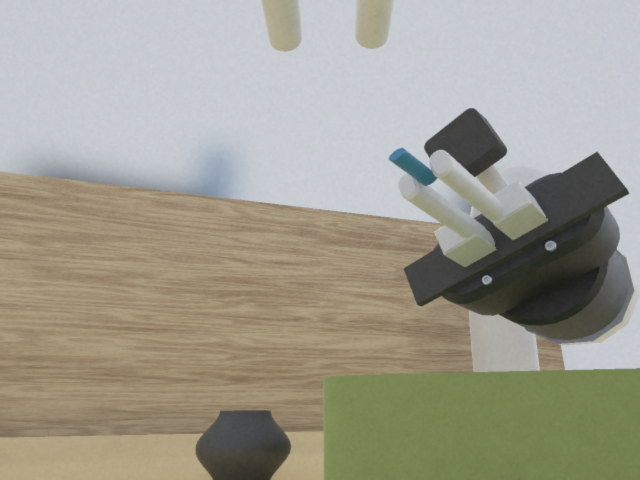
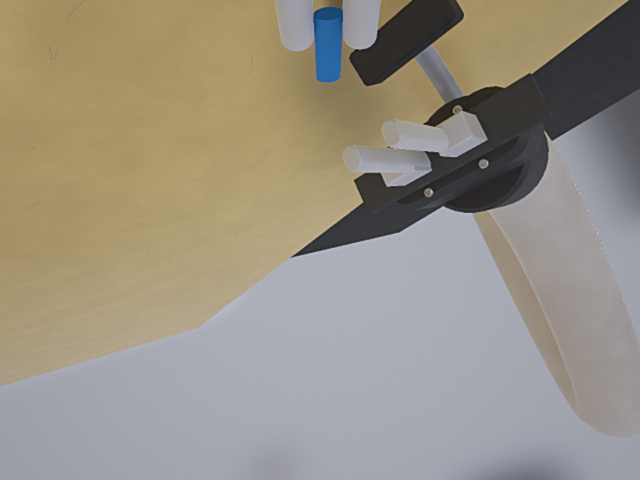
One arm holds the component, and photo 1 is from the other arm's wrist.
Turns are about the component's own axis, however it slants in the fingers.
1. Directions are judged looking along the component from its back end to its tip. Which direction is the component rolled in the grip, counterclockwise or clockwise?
counterclockwise
